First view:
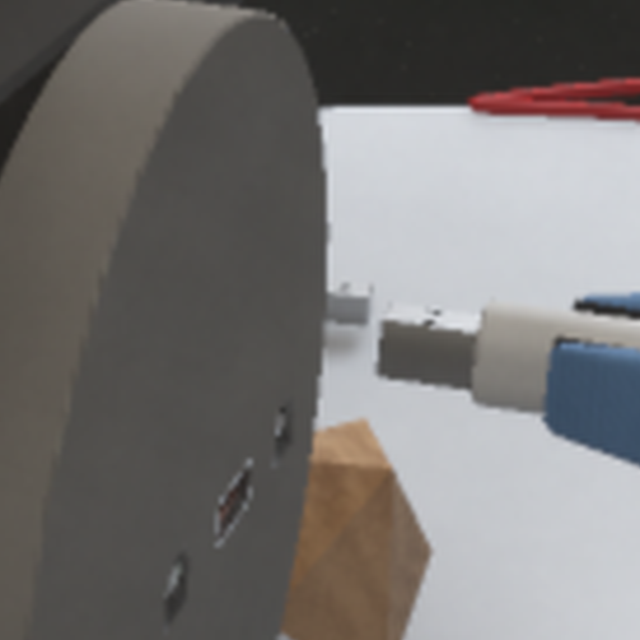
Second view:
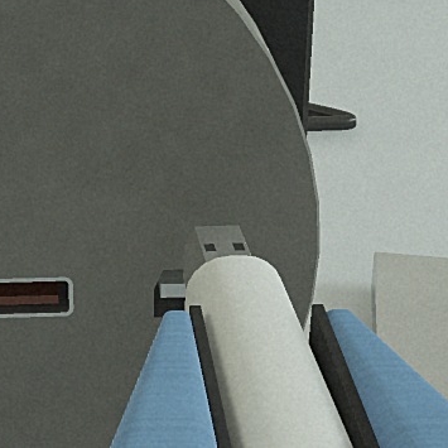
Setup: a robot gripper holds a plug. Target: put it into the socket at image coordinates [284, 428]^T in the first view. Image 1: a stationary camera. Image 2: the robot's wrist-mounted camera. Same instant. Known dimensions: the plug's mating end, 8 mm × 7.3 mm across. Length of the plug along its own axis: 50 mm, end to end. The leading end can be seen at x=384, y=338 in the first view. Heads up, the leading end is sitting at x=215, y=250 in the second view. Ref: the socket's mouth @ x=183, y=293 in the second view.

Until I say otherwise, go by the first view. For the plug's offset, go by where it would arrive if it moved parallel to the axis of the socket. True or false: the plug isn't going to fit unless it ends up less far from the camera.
False
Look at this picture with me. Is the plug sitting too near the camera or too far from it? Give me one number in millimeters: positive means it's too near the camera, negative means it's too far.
+3 mm
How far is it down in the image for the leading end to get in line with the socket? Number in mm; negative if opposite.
13
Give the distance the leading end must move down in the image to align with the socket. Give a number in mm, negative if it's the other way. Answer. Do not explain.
13
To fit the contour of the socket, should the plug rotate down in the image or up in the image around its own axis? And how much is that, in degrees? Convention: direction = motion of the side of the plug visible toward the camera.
down, 1.2°
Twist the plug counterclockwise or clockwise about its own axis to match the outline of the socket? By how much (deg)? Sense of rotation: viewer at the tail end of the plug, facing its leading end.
counterclockwise, 1.2°
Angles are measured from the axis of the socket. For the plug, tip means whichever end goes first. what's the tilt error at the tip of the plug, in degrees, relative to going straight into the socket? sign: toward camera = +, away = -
+2.1°
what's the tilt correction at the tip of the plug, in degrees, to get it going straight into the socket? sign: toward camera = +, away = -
-2.1°
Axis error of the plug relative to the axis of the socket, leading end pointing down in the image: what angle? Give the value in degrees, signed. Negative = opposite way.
1.0
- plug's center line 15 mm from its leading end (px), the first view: x=504, y=355
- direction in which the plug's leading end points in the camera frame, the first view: [-0.97, -0.12, 0.20]
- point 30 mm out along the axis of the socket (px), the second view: x=210, y=430
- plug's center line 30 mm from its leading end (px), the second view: x=264, y=394
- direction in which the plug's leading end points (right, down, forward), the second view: [-0.04, -0.38, 0.92]
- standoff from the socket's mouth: 11 mm
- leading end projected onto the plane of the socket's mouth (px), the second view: x=204, y=209
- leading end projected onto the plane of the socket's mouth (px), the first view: x=296, y=323
